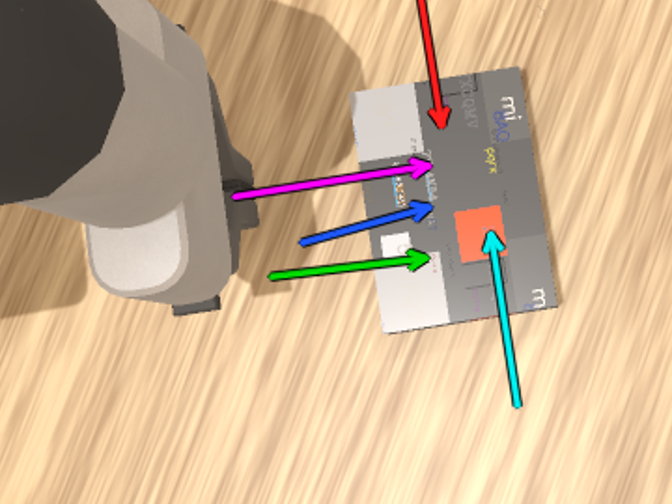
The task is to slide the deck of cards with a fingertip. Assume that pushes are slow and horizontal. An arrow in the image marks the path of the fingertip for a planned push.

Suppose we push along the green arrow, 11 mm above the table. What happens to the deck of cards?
It slides, and turns counterclockwise by about 10° (seen from above).
